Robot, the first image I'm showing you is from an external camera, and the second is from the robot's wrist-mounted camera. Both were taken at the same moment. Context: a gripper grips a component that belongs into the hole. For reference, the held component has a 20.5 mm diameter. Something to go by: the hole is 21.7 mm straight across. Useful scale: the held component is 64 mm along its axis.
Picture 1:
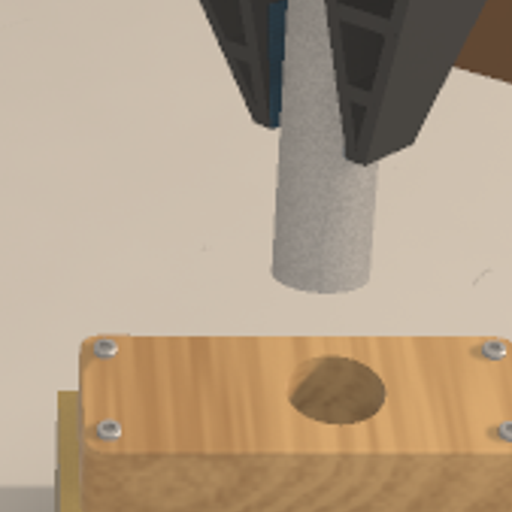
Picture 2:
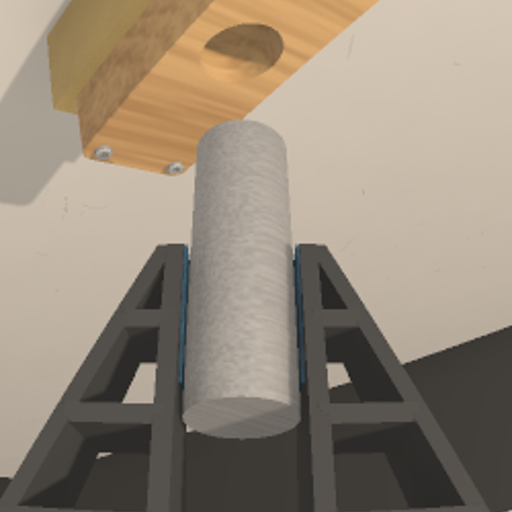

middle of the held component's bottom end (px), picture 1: (320, 273)
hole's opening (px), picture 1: (335, 389)
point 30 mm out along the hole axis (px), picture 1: (348, 284)
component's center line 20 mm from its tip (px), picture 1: (326, 184)
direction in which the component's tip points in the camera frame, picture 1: [-0.03, 0.92, 0.40]
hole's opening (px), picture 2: (242, 53)
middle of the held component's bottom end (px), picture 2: (241, 152)
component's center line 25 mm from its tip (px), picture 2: (241, 239)
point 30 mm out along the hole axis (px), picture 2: (272, 148)
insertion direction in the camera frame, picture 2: [-0.23, -0.91, 0.35]
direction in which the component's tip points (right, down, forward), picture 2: [0.00, -0.84, 0.54]
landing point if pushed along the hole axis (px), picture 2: (215, 61)
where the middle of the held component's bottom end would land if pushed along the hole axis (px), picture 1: (309, 375)
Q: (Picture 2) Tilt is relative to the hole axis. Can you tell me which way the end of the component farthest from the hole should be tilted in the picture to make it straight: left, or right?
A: Right
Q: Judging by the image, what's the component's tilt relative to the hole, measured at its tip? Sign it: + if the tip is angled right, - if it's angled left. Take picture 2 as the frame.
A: 11°
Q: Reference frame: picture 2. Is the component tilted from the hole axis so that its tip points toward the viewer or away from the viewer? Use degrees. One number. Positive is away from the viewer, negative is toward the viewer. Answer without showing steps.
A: 14
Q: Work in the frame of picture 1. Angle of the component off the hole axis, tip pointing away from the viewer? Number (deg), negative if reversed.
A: -17
